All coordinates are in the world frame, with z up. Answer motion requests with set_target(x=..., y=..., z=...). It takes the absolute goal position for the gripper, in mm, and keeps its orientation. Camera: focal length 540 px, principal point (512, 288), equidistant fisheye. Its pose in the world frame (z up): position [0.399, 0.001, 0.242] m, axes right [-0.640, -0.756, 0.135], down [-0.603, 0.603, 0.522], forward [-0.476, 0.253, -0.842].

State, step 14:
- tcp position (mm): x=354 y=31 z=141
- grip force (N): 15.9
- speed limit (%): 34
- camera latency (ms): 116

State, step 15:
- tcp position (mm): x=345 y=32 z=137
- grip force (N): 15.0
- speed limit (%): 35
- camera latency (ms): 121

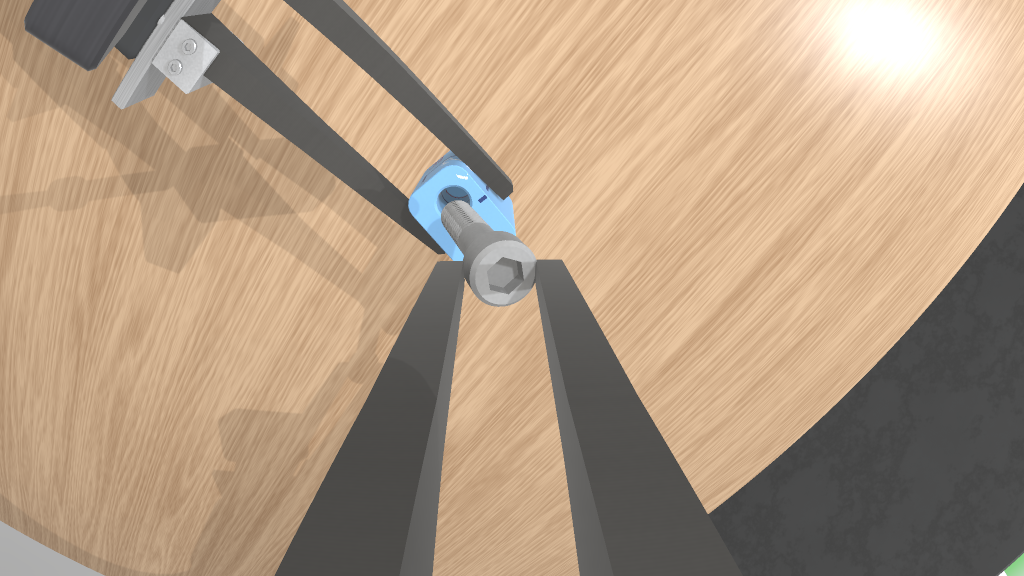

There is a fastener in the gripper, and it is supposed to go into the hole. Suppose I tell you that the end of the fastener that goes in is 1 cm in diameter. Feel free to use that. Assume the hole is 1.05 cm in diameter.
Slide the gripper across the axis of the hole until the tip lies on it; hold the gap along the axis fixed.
set_target(x=347, y=33, z=137)
